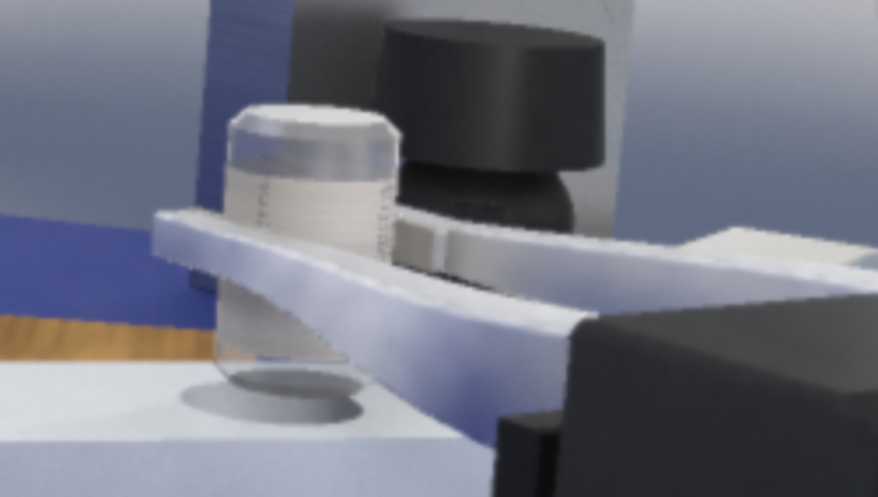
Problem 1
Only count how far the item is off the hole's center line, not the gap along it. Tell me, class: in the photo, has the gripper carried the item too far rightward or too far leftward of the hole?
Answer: It has carried it too far rightward.

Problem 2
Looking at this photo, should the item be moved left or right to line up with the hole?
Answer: It should be moved left.
